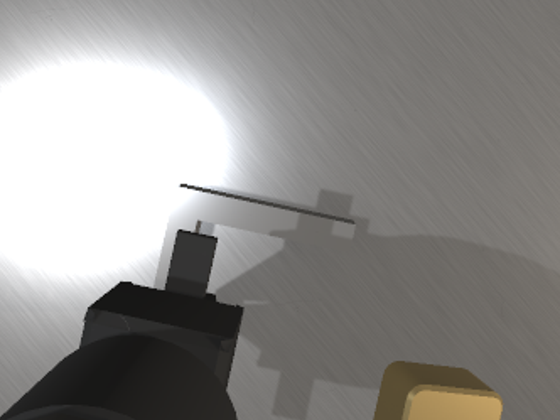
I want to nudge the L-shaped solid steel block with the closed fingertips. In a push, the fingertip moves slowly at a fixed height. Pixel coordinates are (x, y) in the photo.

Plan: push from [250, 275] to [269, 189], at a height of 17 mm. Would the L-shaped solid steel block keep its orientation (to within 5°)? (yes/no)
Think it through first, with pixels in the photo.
In the photo, it goes mostly up.
The center of mass is at [231, 235].
The push's line passes right of the center of mass.
Pushing up, right of the center of mass, turns it counterclockwise.
Answer: no
